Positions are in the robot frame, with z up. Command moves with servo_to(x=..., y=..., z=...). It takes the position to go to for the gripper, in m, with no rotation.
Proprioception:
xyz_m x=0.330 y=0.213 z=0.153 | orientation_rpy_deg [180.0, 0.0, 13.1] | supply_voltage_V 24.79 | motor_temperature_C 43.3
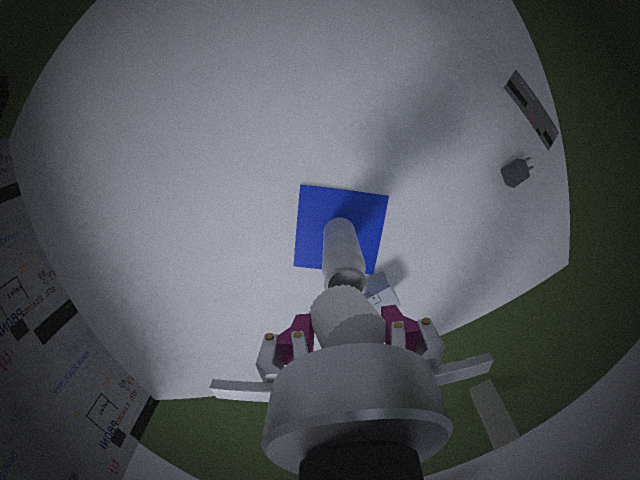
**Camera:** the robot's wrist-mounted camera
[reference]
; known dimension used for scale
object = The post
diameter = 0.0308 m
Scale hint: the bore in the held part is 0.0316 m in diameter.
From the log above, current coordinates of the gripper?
x=0.330 y=0.213 z=0.153
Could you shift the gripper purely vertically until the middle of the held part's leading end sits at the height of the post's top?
servo_to(x=0.330, y=0.213, z=0.126)
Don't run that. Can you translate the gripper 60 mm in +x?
servo_to(x=0.390, y=0.213, z=0.153)
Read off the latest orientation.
[180.0, 0.0, 13.1]
